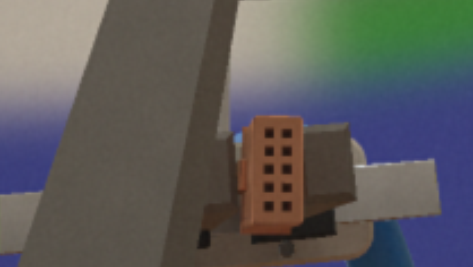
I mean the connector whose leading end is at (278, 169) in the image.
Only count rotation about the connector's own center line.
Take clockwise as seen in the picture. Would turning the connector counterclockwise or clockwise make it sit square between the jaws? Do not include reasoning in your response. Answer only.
Counterclockwise
